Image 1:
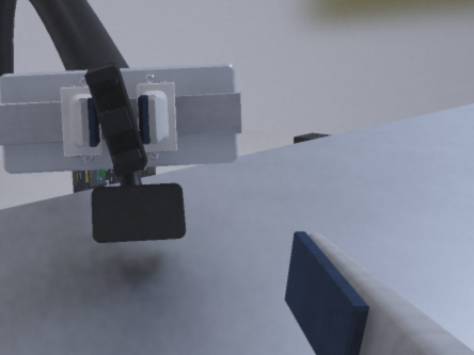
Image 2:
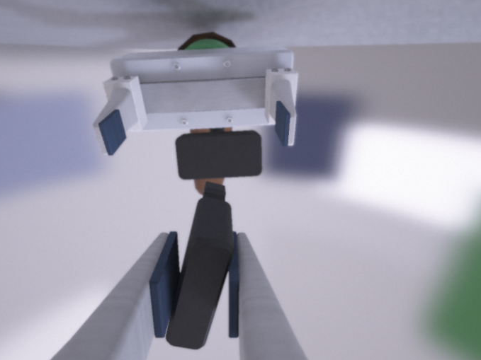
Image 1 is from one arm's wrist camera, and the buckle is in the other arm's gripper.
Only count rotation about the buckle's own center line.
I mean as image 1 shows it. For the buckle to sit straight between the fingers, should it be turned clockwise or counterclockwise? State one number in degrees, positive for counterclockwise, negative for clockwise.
-14.4

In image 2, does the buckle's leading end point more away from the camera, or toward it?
Away
